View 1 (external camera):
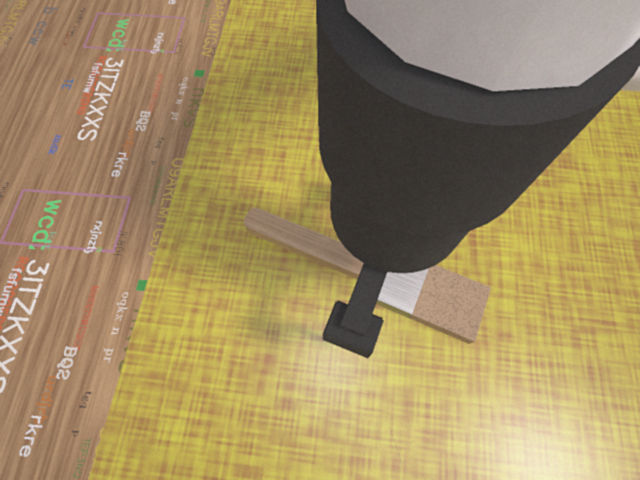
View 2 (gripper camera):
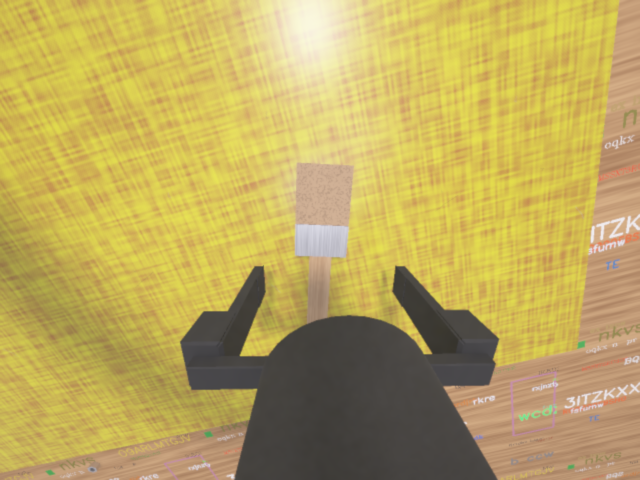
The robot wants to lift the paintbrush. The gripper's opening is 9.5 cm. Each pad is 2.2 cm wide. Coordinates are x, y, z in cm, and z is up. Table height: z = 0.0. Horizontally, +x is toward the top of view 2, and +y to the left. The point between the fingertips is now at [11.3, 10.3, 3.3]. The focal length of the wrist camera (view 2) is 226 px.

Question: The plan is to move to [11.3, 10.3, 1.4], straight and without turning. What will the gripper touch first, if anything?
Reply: Nothing

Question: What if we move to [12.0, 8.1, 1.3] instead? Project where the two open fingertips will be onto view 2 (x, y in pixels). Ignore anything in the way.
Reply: [296, 258] and [412, 258]

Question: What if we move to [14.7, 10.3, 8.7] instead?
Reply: [235, 266] and [439, 266]

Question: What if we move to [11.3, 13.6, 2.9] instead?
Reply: [221, 276] and [348, 276]

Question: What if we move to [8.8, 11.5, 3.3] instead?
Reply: [251, 307] and [375, 307]

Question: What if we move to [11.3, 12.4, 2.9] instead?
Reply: [237, 276] and [363, 276]

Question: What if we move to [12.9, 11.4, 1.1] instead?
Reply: [255, 247] and [373, 248]

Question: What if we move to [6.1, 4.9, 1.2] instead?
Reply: [334, 318] and [438, 318]
